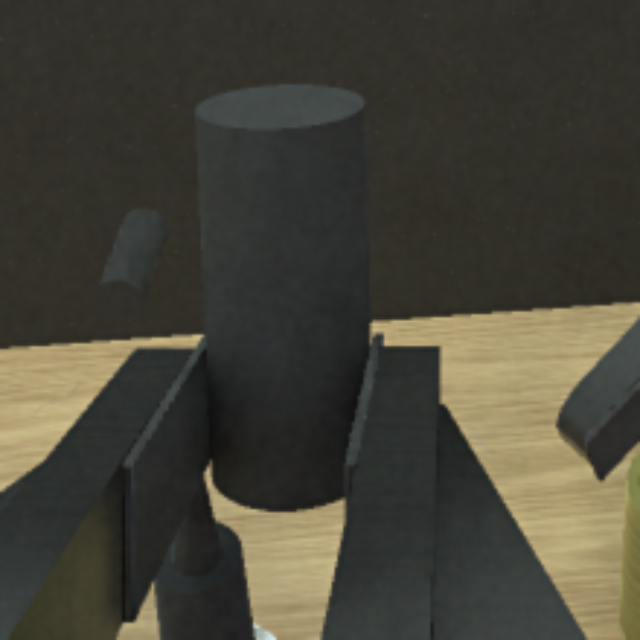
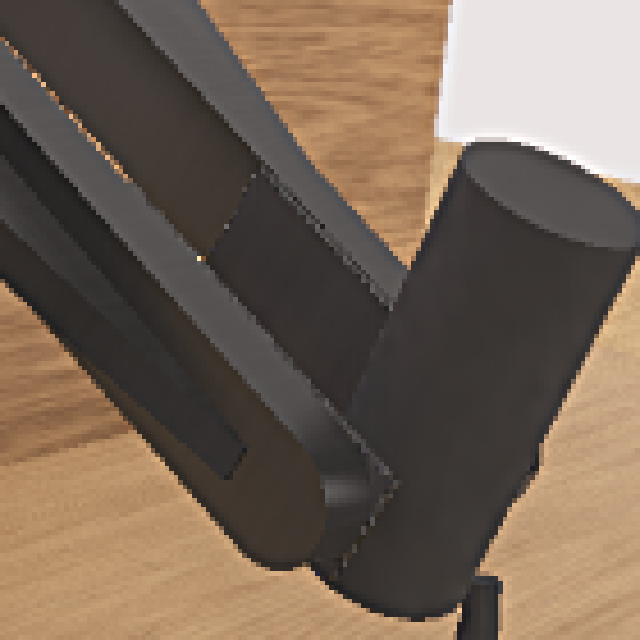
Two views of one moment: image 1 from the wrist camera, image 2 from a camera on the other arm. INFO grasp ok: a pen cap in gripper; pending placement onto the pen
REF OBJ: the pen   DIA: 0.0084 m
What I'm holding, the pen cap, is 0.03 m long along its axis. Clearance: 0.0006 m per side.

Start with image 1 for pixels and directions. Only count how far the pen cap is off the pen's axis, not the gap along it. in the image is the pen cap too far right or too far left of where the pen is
too far right
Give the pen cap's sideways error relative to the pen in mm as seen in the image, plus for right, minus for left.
+8.4 mm
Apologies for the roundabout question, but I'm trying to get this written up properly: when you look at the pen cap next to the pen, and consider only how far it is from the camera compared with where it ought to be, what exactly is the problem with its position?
It's too close to the camera
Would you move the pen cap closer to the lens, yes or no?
No
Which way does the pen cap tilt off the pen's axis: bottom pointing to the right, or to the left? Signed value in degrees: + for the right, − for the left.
-3
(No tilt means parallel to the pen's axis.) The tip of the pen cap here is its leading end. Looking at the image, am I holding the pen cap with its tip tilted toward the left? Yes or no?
Yes
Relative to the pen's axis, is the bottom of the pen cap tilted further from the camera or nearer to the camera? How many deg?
20° nearer
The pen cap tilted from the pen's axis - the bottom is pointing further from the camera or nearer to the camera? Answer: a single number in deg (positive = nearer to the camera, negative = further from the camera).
20
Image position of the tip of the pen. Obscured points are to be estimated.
(185,466)
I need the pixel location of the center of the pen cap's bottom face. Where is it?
(293,472)
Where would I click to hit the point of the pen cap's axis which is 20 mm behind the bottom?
(285,231)
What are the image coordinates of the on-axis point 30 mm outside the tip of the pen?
(148,170)
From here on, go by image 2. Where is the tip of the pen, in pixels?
(485,579)
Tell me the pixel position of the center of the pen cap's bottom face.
(378,564)
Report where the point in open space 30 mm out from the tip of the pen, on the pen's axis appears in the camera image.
(543,167)
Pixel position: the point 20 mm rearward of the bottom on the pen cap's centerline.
(491,326)
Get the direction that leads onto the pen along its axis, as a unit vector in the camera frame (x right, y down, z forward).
[-0.11, 0.92, 0.38]
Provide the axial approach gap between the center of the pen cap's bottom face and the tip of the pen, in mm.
2.2
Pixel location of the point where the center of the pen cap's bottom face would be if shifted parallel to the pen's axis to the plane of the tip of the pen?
(374,593)
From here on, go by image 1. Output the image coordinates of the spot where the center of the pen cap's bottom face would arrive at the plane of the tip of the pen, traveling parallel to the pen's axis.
(295,491)
